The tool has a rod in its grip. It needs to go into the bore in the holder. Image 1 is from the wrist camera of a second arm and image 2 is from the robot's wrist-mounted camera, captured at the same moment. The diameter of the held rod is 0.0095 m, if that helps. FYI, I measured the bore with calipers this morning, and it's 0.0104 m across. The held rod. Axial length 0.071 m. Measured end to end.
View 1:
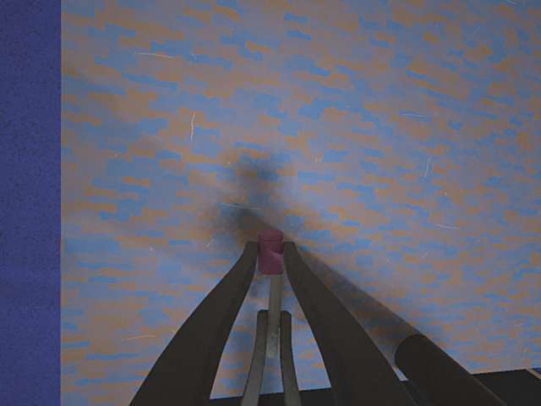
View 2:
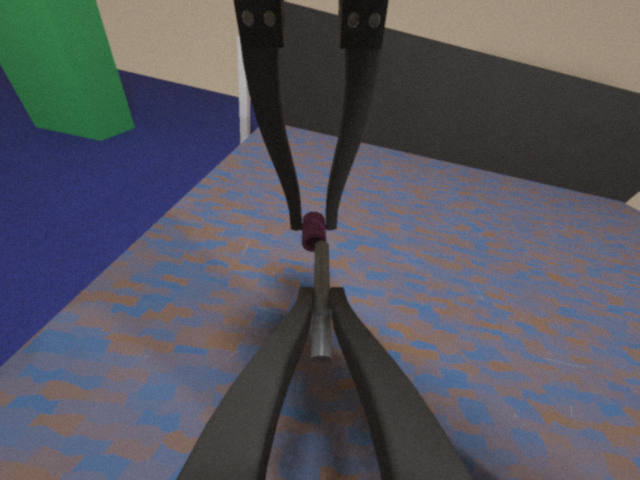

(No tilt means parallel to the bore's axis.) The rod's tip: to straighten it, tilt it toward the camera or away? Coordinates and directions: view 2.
Away, by 5°.

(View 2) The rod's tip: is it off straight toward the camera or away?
Toward, by 5°.

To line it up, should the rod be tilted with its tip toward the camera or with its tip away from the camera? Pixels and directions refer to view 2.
Tilt it 5° with its tip away from the camera.

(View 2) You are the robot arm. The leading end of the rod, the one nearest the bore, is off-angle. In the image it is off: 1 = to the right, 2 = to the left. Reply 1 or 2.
1

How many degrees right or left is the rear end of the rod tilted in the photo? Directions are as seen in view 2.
3° left.

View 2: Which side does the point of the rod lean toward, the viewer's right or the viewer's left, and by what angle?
The viewer's right, 3°

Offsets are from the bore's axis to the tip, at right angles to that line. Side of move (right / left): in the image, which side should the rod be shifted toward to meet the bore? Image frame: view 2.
Left
